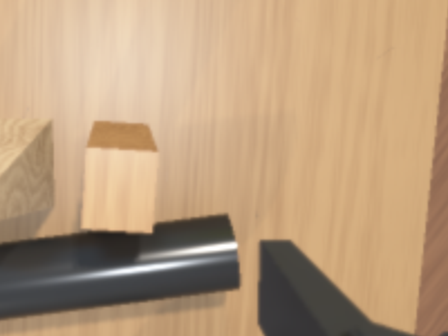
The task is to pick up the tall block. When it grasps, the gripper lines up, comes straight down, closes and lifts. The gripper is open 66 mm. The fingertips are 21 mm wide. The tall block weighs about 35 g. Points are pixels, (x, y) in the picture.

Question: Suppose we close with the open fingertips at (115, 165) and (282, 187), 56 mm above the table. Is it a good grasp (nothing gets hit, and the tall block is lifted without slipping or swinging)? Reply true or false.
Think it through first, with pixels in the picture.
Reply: Way in: a finger hits the tall block at (110, 204).
Answer: false
